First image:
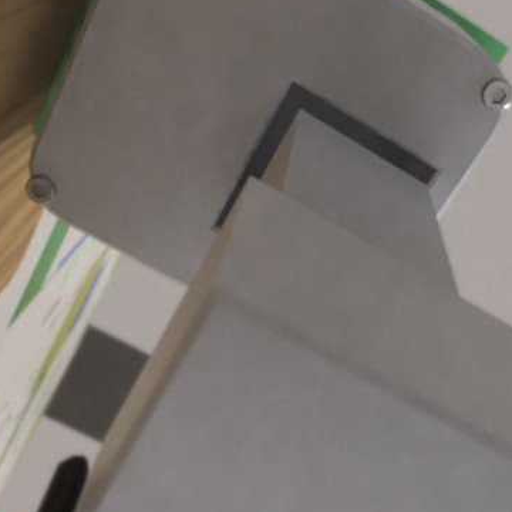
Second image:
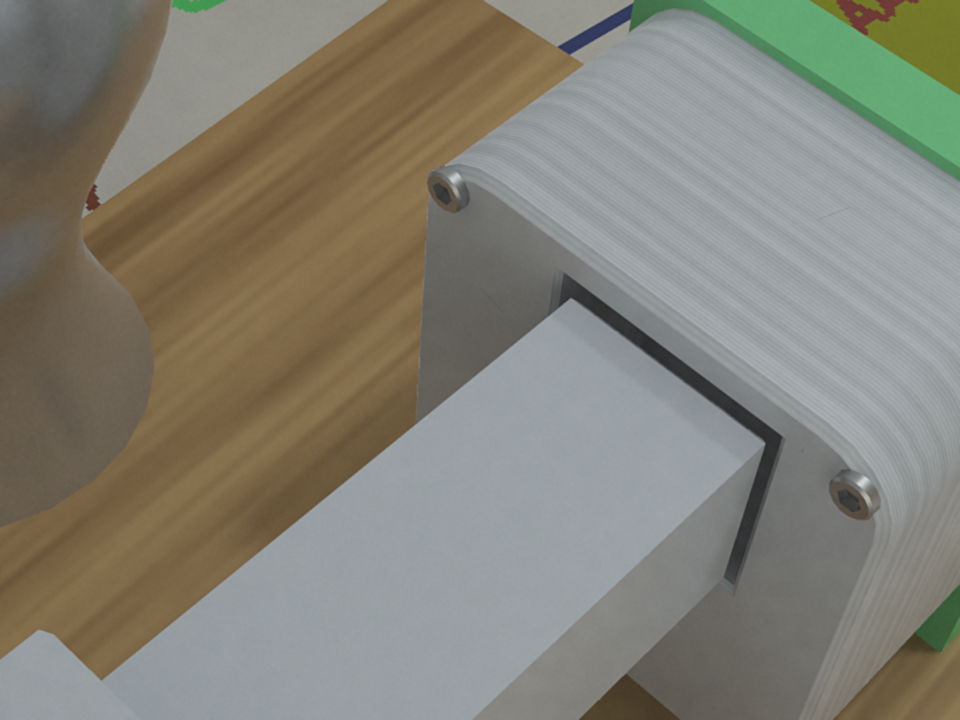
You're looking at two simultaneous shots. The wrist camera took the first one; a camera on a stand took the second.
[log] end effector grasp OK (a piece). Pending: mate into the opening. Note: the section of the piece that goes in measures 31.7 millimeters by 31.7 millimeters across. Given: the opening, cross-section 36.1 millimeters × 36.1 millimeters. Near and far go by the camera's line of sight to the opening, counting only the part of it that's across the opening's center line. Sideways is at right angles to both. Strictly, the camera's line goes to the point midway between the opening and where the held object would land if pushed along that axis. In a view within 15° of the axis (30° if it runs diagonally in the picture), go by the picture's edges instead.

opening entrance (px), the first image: (323,199)
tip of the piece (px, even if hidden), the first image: (326,209)
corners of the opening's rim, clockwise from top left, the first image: (292,81), (437,170), (350,302), (213,226)
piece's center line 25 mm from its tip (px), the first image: (324,249)
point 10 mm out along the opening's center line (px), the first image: (322,213)
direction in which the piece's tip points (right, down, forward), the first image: [0.03, -0.50, 0.87]
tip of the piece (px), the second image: (652,438)
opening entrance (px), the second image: (647,436)
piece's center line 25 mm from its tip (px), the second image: (525,552)
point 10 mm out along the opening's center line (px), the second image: (597,480)
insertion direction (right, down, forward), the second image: [0.69, -0.55, 0.47]
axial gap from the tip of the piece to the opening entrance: 0.8 mm
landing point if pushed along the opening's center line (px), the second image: (656,434)
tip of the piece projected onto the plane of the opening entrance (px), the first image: (326,208)
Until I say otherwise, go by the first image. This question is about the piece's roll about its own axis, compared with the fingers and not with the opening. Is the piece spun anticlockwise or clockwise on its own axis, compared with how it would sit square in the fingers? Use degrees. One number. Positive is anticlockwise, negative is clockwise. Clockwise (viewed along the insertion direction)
-30
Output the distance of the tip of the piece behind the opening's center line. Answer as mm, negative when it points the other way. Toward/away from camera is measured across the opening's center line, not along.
2.0
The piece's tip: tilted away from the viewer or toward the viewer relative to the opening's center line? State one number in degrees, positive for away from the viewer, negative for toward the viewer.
0
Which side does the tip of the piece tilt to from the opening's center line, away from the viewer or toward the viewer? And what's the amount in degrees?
0°
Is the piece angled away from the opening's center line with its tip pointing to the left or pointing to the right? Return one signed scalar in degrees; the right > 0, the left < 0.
0
